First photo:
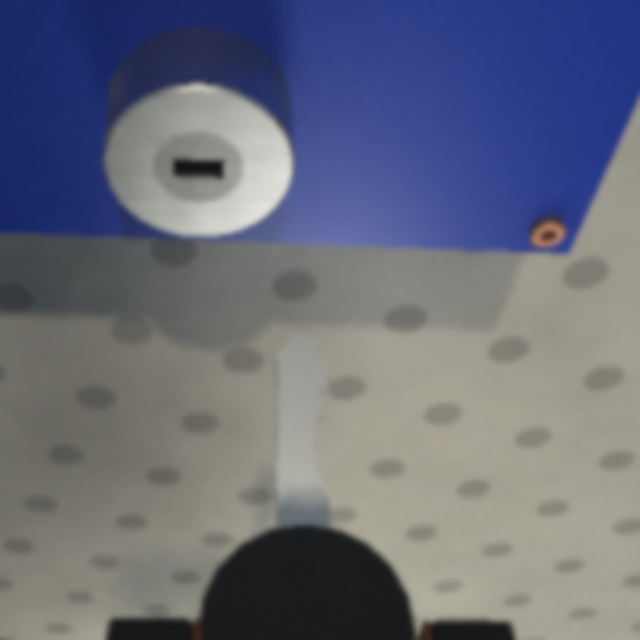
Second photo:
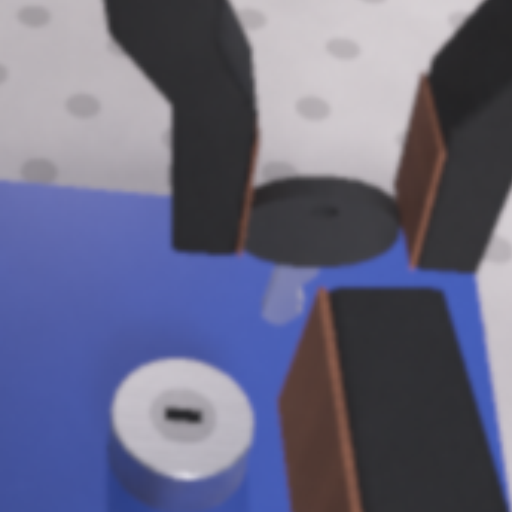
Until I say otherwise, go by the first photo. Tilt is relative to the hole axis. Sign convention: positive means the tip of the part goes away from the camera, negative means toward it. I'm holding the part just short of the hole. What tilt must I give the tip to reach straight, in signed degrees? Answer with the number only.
16
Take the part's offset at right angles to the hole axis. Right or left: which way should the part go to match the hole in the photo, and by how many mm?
Left, 12.9 mm
